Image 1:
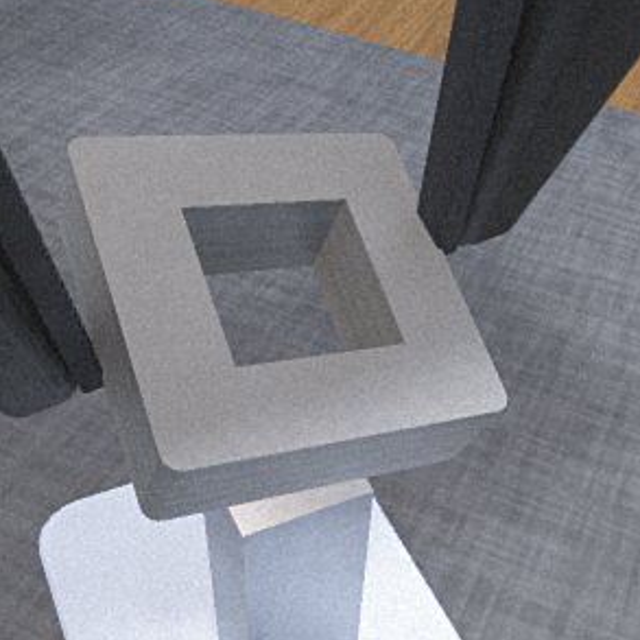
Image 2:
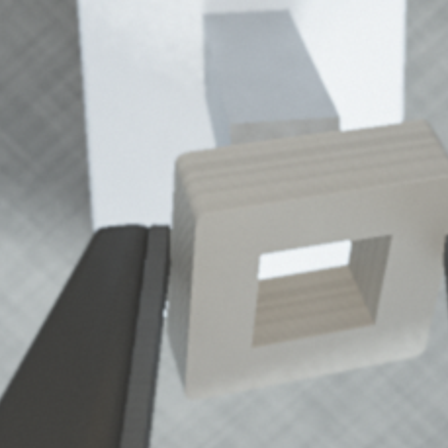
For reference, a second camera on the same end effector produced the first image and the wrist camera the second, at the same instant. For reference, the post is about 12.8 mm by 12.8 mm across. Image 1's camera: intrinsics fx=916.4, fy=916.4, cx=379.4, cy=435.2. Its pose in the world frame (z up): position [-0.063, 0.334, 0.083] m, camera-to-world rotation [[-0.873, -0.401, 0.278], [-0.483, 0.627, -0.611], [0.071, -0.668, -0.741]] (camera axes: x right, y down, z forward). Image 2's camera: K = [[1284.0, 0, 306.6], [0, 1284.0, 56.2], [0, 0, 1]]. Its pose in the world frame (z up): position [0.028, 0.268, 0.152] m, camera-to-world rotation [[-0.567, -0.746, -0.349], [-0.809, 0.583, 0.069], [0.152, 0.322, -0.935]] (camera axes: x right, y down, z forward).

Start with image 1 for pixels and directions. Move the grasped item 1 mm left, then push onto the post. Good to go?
Not yet. That move goes the wrong way. Swing the grasped item's tail end 15.9° left and 14.9° to the far side, pivoting on its leading end. Shift the grasped item 1 mm right. Then slide it straight on.
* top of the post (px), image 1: (282, 462)
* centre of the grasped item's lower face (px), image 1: (263, 340)
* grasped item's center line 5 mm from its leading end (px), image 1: (280, 306)
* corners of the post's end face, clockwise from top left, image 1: (194, 435), (317, 398), (373, 490), (242, 536)
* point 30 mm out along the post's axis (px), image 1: (278, 182)
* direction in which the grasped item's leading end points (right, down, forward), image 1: [-0.36, 0.44, 0.82]
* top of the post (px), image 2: (286, 171)
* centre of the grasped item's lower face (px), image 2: (294, 229)
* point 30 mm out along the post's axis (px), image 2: (330, 301)
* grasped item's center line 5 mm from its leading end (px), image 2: (308, 263)
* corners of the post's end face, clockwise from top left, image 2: (229, 123), (341, 116), (340, 217), (232, 225)
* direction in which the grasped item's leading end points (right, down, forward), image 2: [-0.31, -0.60, 0.74]
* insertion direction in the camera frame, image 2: [-0.15, -0.32, 0.93]
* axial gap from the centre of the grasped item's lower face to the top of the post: 15 mm
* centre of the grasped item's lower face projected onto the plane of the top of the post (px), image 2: (274, 169)
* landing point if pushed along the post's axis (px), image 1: (267, 464)

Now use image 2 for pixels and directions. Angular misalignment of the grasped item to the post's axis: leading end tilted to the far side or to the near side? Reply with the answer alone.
near side

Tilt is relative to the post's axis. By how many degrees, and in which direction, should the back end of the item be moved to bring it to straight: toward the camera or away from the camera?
21.3°, toward the camera
